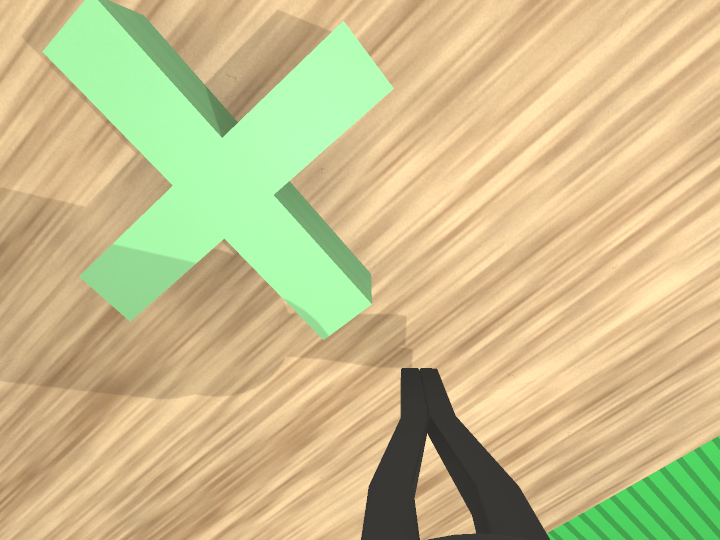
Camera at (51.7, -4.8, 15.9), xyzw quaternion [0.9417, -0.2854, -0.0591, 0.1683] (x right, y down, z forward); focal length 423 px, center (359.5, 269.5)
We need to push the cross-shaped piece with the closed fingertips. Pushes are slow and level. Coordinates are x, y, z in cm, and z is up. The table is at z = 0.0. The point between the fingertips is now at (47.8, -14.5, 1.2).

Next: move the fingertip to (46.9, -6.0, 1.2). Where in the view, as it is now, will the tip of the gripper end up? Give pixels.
(274, 220)

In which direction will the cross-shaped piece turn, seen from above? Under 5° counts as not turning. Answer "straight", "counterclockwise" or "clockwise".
straight

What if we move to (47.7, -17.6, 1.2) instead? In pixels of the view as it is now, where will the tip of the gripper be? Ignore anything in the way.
(454, 430)

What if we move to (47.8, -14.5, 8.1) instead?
(449, 535)

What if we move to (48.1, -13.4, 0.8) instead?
(411, 349)

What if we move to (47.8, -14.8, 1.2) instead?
(423, 383)
